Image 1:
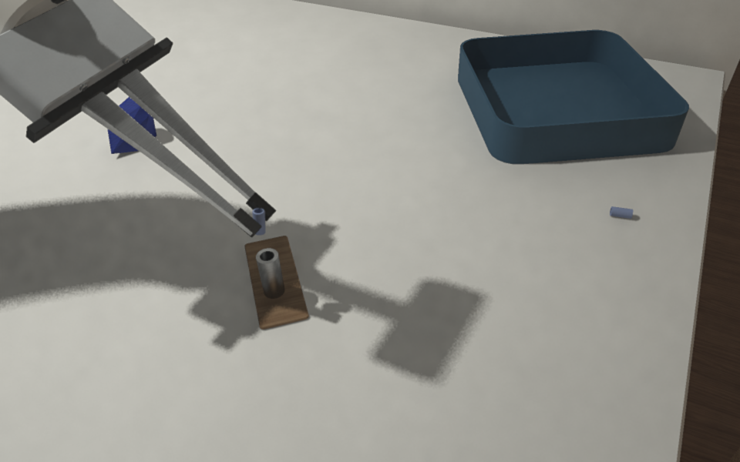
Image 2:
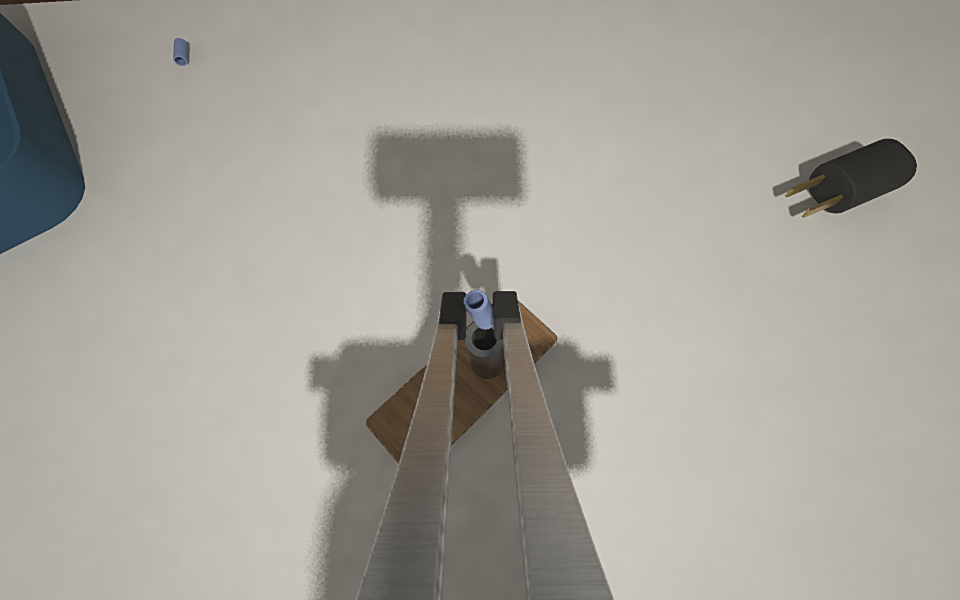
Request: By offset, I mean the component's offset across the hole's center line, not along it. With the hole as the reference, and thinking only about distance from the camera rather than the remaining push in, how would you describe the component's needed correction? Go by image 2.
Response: Further from the camera
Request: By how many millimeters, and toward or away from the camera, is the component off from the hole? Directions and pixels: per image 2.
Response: 0.7 mm toward the camera.
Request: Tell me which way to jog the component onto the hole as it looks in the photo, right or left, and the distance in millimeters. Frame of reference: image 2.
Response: Left, 1.5 millimeters
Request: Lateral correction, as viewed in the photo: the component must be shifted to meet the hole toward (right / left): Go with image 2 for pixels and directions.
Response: Left
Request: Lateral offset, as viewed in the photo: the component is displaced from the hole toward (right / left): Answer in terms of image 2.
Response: Right
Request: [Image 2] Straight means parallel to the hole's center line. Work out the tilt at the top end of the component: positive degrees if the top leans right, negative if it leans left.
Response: -10°
